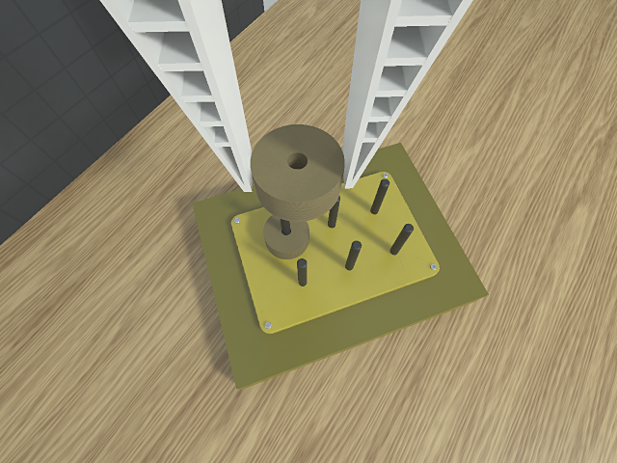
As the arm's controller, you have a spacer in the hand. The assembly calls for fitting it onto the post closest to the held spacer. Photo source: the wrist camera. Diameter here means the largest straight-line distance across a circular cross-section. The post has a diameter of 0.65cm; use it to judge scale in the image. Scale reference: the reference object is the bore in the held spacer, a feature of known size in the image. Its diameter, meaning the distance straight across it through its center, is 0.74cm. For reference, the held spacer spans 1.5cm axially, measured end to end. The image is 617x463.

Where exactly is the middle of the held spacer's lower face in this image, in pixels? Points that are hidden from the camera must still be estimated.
[298, 184]
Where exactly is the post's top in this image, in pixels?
[301, 262]
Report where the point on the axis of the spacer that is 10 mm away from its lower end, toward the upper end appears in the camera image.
[297, 169]
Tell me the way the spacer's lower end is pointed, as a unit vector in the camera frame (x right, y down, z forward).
[-0.01, 0.42, 0.91]
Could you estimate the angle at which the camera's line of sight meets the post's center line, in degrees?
19
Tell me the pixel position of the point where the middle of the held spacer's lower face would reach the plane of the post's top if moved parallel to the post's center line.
[301, 256]
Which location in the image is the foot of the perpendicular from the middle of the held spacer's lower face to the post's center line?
[299, 192]
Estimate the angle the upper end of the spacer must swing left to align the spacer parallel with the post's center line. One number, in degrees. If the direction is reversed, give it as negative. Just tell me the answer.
0
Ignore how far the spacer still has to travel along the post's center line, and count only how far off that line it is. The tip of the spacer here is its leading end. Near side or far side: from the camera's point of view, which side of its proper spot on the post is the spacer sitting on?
Far side
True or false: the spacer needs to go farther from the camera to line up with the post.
False
